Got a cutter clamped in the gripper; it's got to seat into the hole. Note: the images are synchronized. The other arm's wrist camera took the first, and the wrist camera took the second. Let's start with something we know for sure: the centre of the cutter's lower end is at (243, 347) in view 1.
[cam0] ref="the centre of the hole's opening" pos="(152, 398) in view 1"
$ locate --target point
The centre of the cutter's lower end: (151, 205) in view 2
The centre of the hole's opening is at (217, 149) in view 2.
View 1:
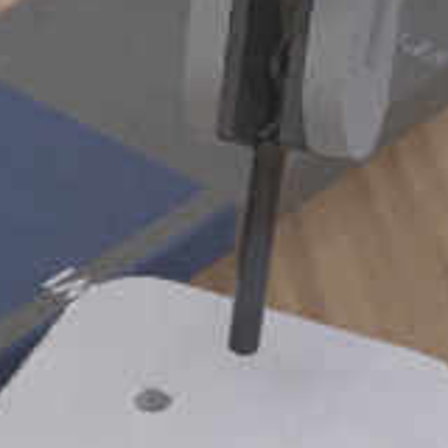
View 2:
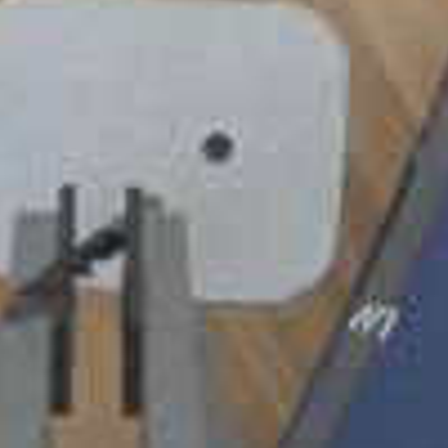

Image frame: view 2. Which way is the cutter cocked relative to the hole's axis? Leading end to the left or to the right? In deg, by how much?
4 deg right

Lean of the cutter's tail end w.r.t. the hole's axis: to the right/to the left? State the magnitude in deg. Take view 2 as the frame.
4 deg left

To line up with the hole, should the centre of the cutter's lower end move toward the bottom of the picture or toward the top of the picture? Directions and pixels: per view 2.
up

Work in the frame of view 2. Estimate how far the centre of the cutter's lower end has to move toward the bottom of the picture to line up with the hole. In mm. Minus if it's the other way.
-6.3

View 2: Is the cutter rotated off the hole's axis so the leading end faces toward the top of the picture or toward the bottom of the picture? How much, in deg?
0 deg

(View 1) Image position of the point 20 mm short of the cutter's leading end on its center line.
(266, 182)

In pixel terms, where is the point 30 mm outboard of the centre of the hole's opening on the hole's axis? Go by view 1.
(158, 141)

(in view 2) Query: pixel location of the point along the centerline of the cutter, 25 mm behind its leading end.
(107, 242)

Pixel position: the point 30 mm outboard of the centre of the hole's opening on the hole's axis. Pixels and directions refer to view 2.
(202, 183)

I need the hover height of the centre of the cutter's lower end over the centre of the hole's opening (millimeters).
3.6

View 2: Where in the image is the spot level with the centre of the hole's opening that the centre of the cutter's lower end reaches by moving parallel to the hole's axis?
(154, 200)

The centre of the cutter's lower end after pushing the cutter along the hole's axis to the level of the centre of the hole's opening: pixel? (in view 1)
(241, 376)

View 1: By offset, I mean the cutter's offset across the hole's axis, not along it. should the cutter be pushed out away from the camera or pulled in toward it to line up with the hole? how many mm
pulled in toward the camera, 4.0 mm

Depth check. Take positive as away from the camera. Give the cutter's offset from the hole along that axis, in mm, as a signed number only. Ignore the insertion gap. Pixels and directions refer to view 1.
+4.0

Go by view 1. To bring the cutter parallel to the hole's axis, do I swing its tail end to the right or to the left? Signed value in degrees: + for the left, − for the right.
+4

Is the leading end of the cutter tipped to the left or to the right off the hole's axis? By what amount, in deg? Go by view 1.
4 deg left

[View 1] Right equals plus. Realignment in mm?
-8.6 mm
